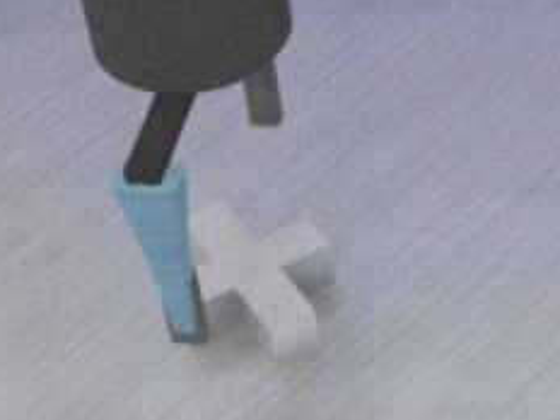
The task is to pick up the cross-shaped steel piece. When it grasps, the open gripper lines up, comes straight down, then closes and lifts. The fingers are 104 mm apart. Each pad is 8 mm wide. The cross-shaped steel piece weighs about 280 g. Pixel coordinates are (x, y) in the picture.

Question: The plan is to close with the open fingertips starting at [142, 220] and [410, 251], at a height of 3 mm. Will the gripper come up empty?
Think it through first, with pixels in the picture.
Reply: Way in: clear.
The fingers overlap it by 16 mm from their tips.
They only catch its edge, so the first finger pushes it aside.
Answer: Yes
